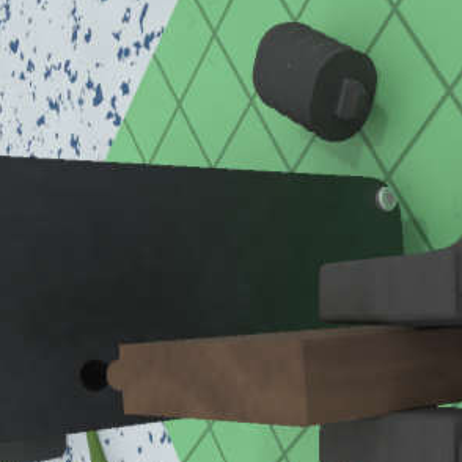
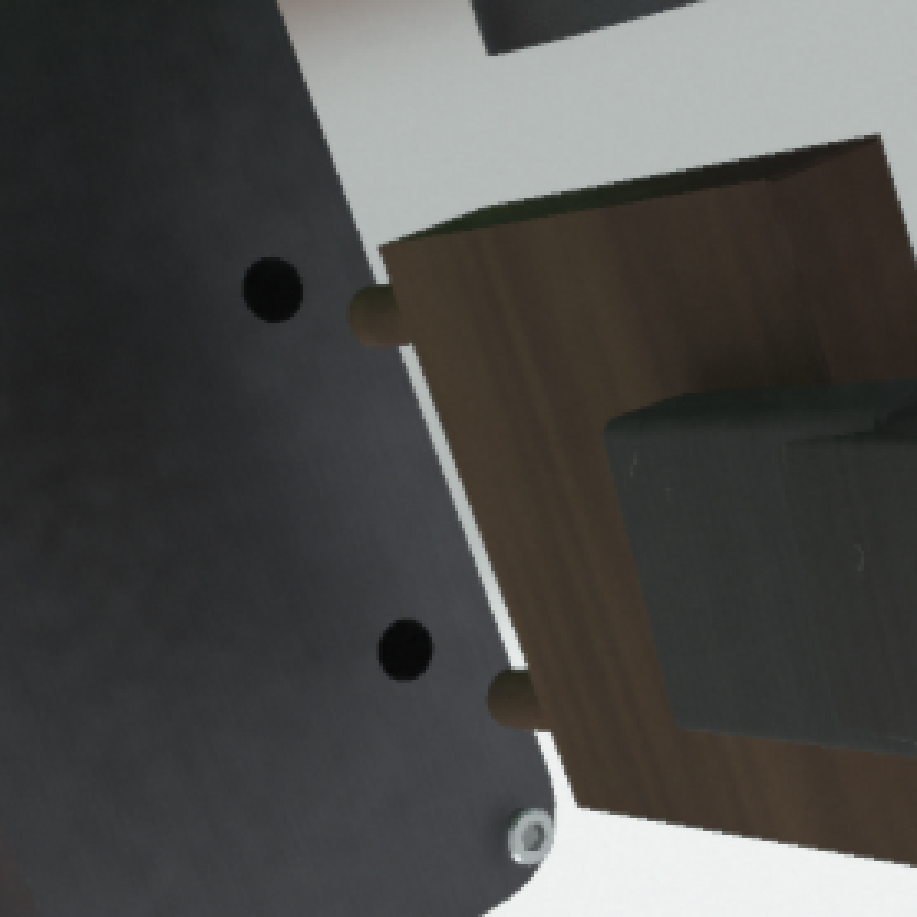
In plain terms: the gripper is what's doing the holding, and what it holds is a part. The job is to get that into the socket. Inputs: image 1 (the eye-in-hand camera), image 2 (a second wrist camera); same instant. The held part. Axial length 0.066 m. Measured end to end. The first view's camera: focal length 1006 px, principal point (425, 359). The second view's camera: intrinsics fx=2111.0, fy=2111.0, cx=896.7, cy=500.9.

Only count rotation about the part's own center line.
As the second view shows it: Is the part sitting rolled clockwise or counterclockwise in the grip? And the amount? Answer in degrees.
5° counterclockwise

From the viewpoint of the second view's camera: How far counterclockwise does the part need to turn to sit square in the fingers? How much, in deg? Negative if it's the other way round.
-5

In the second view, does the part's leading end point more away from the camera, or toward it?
away

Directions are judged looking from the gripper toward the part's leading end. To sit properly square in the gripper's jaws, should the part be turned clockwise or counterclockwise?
clockwise
